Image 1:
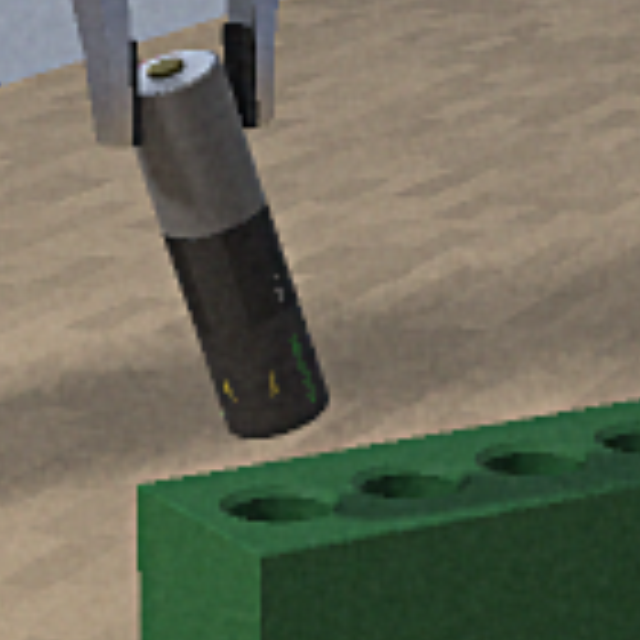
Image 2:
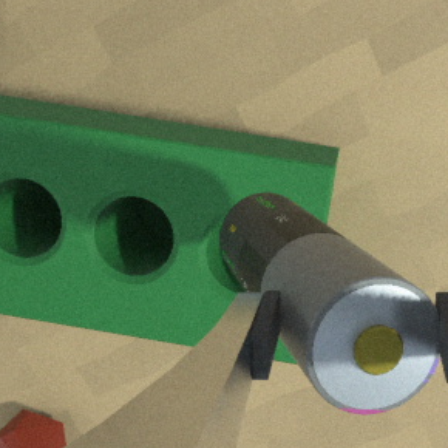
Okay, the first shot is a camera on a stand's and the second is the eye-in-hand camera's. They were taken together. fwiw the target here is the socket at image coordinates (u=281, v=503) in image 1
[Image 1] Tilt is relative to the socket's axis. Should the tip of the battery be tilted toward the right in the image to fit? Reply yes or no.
no

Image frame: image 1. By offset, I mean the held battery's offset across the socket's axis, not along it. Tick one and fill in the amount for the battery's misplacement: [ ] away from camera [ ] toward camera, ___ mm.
Toward camera, 11 mm

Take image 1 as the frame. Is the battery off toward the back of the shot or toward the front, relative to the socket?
Toward the front

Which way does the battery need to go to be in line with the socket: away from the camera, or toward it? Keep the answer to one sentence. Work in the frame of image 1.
It needs to go away from the camera.

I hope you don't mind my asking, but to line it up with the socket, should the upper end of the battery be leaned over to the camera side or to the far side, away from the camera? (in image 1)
Far side

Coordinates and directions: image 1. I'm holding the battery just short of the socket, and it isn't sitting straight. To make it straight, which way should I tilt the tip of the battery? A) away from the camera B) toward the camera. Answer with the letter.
B
